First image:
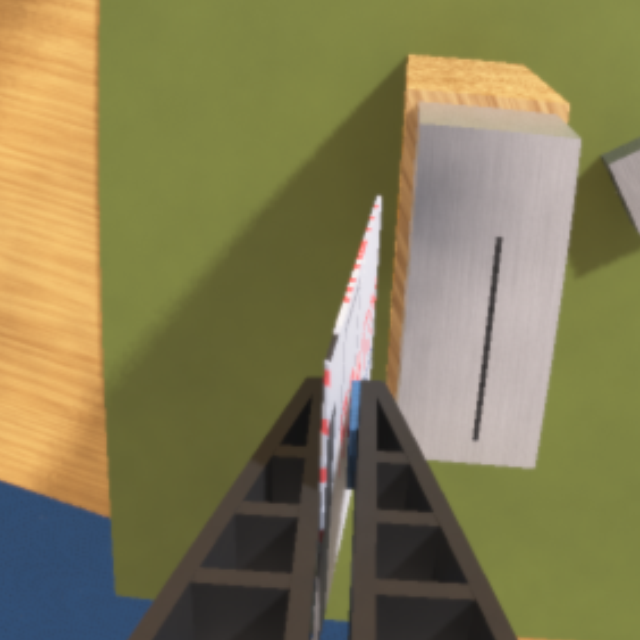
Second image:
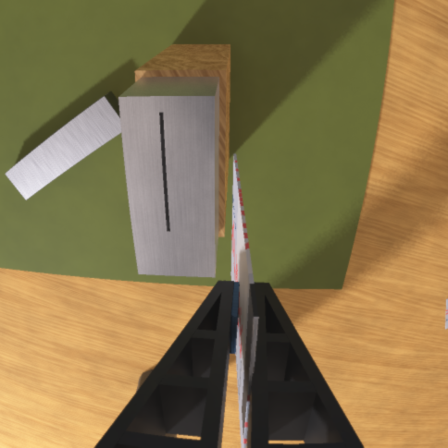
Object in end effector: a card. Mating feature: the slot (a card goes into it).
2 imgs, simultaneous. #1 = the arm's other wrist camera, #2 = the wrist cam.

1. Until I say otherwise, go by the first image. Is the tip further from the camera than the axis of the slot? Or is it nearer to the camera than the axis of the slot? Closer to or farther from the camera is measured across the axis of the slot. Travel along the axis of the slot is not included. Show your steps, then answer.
The first image: tip at (372, 308), slot at (487, 343)
The second image: tip at (233, 218), slot at (164, 176)
Let g be the gap along the axis, d the offset away from the first image's camera, and s the offset to the right in the first image
s ≈ -27.0 mm
In the first image it looks -12.6 mm out along the axis: 0.37 g + 0.92 d + 0.14 s = -12.6
In the second image it looks 5.8 mm out along the axis: 0.46 g - 0.77 d + 0.45 s = 5.8
Solving: g = 13.7 mm, d = -15.1 mm
Answer: Nearer

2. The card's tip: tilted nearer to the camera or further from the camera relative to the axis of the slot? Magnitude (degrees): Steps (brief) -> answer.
Tip at (372, 308)
50 mm back along its center line: (347, 410)
If it were straight, that would be at (362, 400)
The difference has a component of 10.1 px further from the camera
At about 4.94 px/mm, that's 10.1 / 4.94 = 2.0 mm
Its rear end leans asin(2.0 / 50) = 2° that way, so its tip points nearer to the camera
Answer: Nearer, 2°

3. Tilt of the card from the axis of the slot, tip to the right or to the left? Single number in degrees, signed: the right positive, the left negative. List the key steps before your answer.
Tip at (372, 308)
50 mm back along its center line: (347, 410)
If it were straight, that would be at (362, 400)
The difference has a component of 15.6 px to the left
At about 5.41 px/mm, that's 15.6 / 5.41 = 2.9 mm
Its rear end leans asin(2.9 / 50) = 3° that way, so its tip points to the right
Answer: 3
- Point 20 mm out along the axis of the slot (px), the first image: (493, 375)
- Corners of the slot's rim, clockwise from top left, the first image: (495, 239), (502, 240), (478, 438), (472, 438)
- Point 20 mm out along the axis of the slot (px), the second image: (155, 199)
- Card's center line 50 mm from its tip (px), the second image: (240, 301)
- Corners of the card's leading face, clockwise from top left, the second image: (233, 156), (236, 157), (233, 271), (231, 271)
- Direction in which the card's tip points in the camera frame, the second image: [-0.03, -0.43, 0.90]
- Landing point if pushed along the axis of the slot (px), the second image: (233, 201)
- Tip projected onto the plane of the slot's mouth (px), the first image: (374, 290)

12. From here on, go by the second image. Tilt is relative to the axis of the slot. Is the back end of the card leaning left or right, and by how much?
Right, 2°

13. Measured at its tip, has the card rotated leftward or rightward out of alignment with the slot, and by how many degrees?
Leftward, 2°

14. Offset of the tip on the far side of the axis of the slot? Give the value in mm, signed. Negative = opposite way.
5.8

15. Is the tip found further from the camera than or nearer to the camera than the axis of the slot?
Further
